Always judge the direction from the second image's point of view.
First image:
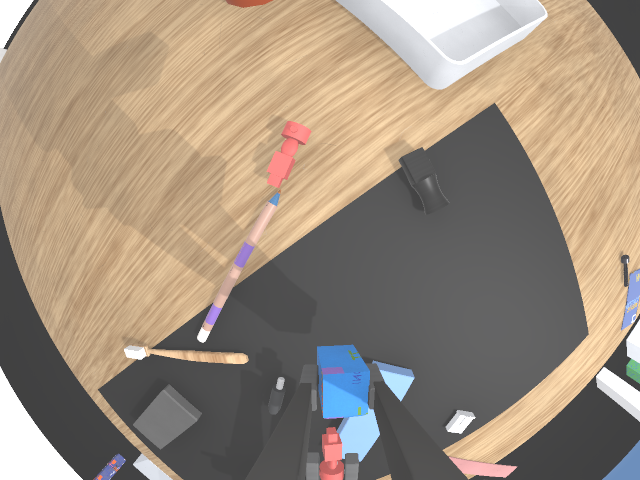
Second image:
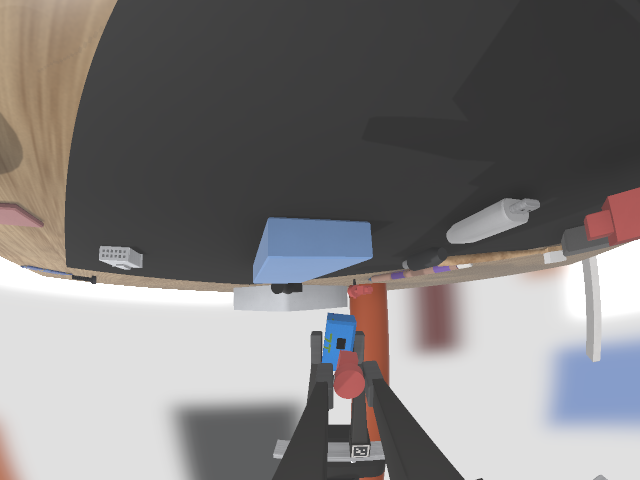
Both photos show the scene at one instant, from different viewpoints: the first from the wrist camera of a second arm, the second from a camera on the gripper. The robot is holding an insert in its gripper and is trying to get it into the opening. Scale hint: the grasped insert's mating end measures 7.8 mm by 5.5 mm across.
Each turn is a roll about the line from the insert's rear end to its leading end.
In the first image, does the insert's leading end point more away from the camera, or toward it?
toward
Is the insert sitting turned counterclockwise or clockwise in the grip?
clockwise
